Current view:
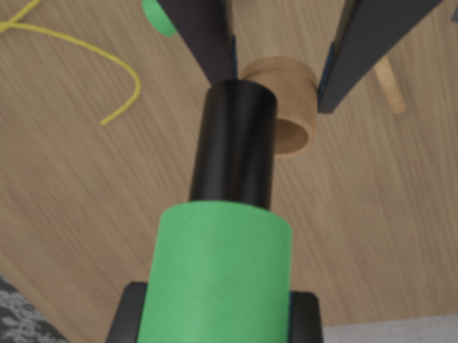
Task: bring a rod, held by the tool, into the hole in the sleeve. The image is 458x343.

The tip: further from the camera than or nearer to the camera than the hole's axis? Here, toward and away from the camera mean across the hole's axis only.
Nearer

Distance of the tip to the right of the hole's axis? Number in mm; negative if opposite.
-11.0

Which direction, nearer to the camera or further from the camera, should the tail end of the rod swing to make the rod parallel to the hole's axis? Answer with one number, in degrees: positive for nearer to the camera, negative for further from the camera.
0

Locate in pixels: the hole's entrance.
[273, 137]

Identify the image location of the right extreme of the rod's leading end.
[278, 106]

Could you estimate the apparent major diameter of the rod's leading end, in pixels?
73 px

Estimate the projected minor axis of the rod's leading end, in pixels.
43 px

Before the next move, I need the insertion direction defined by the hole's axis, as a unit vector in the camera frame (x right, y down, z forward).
[0.09, -0.89, 0.44]

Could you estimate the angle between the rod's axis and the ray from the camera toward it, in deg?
54°

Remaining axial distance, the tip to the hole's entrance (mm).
0.2 mm

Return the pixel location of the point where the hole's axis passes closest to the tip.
[273, 137]

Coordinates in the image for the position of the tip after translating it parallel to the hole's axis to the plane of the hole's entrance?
[241, 102]
